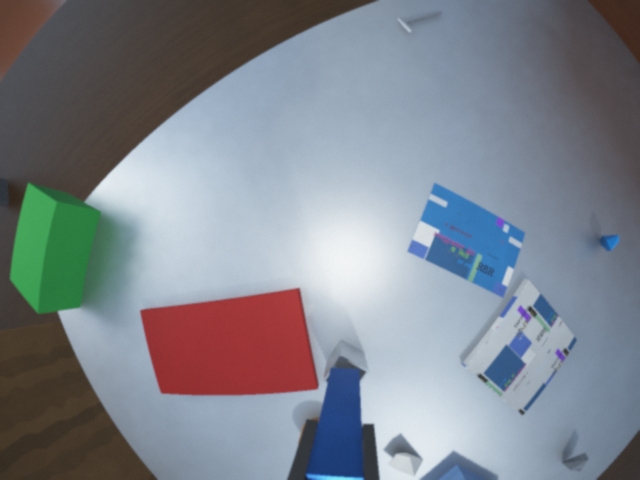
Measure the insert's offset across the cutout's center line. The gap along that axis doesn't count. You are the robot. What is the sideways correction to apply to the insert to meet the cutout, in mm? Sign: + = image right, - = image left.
+1 mm
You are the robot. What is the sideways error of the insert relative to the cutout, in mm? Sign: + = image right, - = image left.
-1 mm
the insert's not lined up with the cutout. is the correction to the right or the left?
to the right
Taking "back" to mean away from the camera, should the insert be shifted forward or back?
back
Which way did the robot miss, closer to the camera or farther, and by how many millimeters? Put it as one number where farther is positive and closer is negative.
-3 mm
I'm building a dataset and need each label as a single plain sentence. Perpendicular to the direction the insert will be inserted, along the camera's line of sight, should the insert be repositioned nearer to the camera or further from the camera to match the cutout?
It should be repositioned further from the camera.
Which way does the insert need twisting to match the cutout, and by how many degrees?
Clockwise, 28°
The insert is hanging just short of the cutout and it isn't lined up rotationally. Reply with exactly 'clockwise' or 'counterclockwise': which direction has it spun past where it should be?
counterclockwise
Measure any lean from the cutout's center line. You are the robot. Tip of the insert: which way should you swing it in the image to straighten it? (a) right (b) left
b
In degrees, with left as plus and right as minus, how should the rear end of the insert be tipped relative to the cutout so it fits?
-2°
